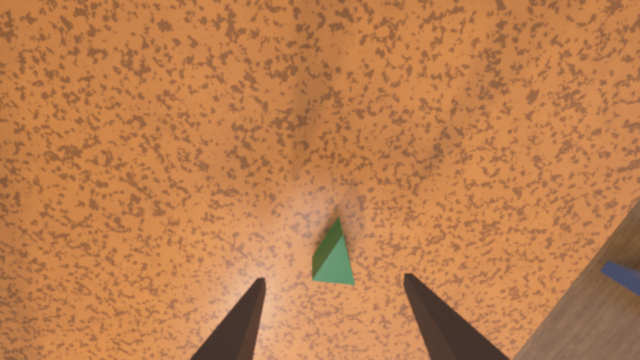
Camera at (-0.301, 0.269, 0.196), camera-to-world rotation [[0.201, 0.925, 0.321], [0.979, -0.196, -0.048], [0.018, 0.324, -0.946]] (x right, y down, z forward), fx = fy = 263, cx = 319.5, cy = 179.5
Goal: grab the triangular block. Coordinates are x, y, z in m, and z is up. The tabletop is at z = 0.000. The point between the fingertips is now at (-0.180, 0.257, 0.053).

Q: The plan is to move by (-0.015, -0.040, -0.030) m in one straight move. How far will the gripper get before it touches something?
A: About 0.043 m
